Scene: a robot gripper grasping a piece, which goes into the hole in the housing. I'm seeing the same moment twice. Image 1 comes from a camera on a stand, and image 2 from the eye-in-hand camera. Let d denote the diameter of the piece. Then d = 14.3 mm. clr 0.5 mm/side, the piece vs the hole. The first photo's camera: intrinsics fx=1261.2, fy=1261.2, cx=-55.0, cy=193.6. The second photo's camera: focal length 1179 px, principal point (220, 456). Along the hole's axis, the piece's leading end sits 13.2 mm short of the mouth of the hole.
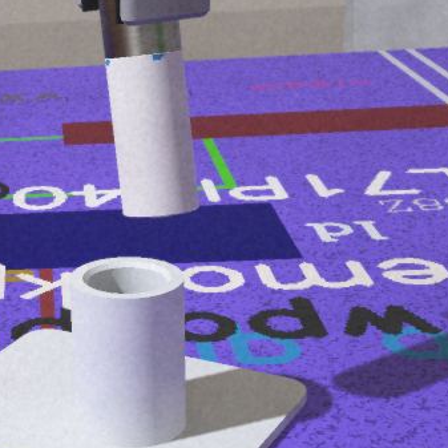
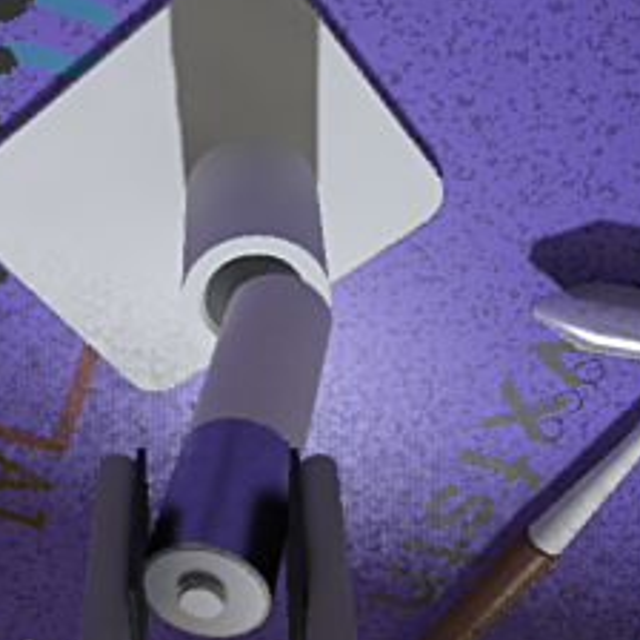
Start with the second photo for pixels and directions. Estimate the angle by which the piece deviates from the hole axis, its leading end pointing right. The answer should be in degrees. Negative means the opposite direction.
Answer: 11

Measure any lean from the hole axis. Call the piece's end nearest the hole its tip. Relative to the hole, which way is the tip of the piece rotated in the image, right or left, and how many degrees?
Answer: Right, 11 degrees

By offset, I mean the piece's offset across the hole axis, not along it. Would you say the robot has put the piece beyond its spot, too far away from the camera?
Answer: No

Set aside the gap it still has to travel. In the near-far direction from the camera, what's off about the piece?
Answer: It's too near the camera.

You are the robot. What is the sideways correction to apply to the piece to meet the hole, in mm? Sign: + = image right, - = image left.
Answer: -3.3 mm

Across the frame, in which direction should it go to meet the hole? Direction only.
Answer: left
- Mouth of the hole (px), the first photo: (126, 277)
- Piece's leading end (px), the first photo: (161, 211)
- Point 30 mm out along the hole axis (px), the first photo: (122, 126)
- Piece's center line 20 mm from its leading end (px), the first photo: (149, 106)
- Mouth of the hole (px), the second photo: (255, 301)
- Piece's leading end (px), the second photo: (280, 317)
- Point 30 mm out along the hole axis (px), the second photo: (261, 434)
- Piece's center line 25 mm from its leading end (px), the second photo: (247, 438)
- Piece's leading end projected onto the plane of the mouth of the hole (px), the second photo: (276, 265)
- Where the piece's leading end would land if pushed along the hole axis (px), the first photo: (162, 276)

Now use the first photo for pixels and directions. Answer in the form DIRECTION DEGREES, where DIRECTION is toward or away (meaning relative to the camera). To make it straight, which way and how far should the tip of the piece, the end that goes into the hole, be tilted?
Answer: away 10
